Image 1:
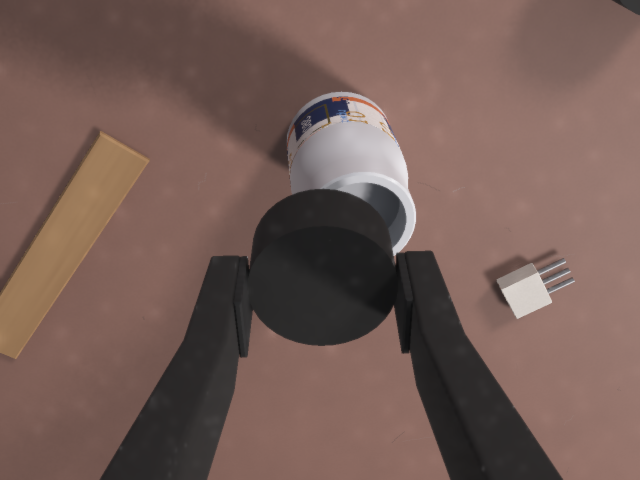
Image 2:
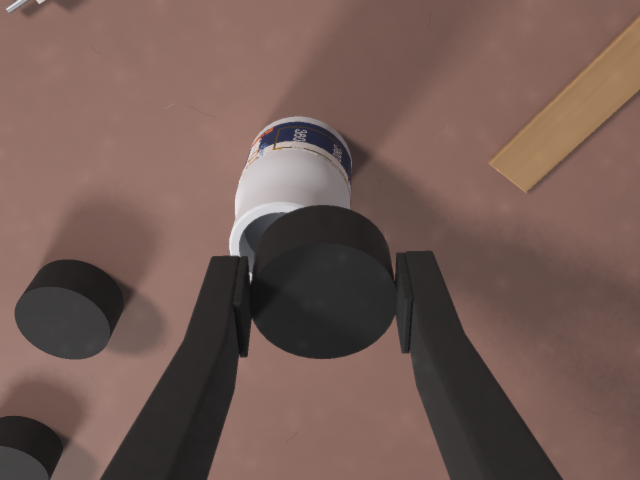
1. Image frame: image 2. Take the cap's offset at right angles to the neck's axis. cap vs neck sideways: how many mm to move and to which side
10 mm, left
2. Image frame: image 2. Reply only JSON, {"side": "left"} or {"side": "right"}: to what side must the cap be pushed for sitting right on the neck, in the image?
{"side": "left"}
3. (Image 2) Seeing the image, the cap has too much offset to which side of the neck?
The right
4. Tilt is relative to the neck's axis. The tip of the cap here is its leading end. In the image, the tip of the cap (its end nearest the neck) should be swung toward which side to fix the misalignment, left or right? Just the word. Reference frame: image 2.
right
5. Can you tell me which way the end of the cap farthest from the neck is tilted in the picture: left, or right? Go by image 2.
Right
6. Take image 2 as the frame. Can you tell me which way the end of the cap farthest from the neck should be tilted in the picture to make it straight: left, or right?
Left
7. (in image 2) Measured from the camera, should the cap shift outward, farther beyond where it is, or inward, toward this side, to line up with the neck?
Outward
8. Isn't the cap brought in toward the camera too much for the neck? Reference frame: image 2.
Yes
